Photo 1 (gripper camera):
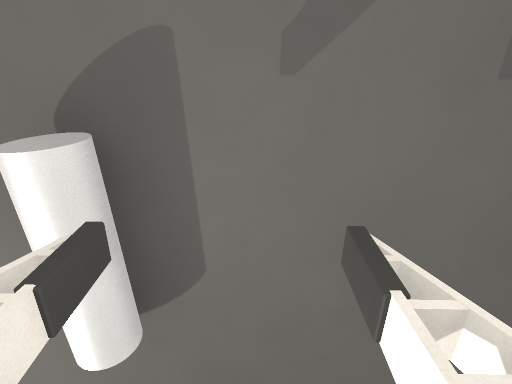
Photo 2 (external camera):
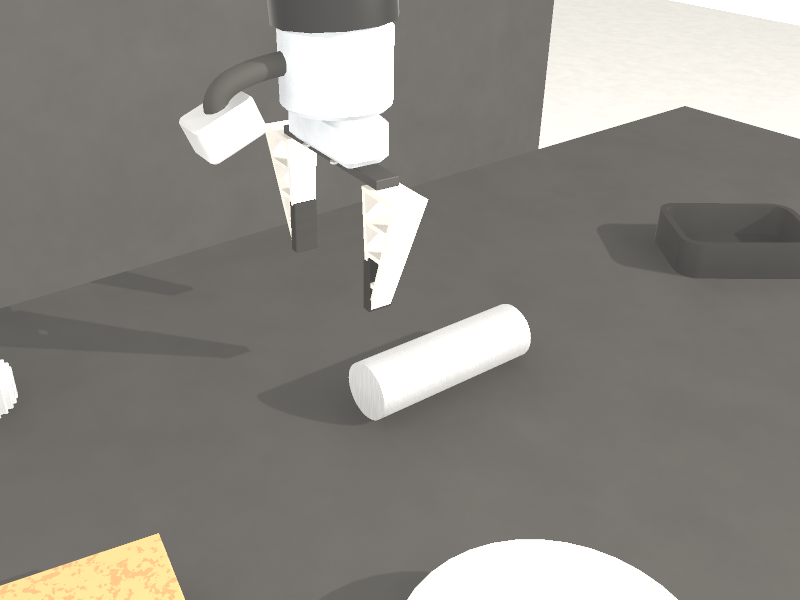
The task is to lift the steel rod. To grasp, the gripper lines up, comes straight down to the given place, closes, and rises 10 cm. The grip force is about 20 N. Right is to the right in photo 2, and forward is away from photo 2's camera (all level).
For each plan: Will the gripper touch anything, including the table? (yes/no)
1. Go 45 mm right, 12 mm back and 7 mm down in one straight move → no
